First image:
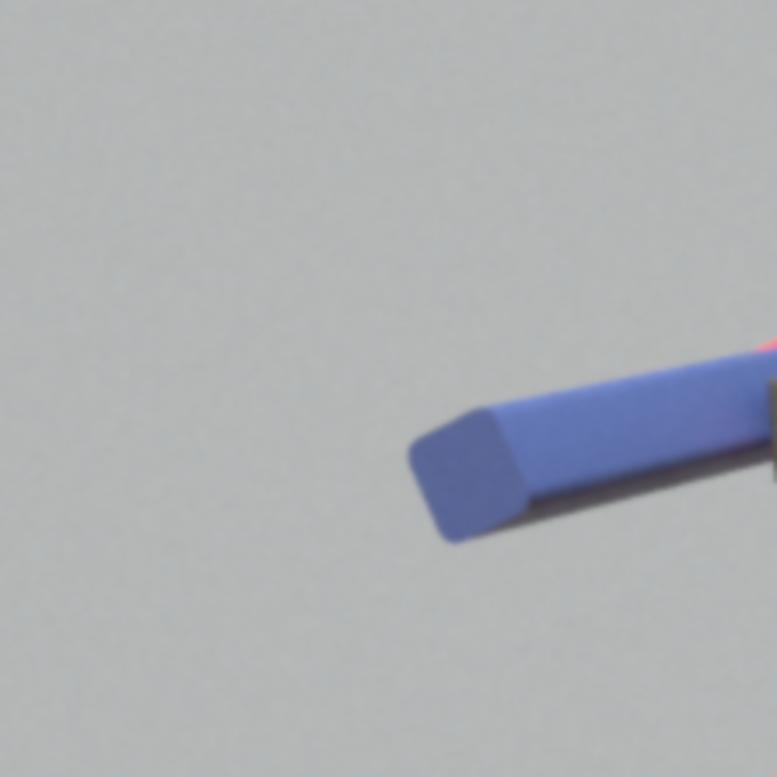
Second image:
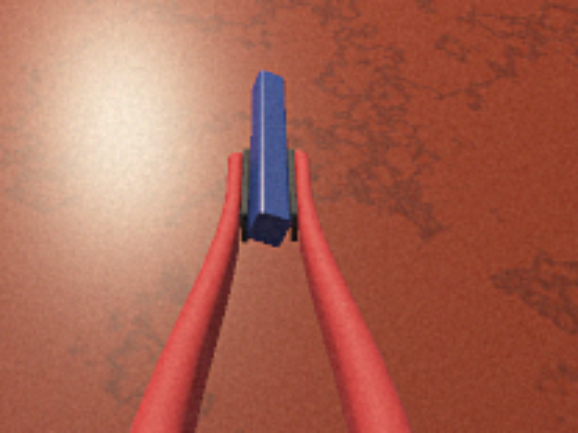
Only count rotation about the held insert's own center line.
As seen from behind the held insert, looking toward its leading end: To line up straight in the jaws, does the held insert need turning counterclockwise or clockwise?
counterclockwise
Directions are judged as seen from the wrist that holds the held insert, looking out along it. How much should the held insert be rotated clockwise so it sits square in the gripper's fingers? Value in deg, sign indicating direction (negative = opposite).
-21.8
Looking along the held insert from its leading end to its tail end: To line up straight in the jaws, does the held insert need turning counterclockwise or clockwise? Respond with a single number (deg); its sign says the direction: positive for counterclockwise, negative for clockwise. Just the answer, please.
-21.8
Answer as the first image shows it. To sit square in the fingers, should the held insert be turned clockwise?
yes
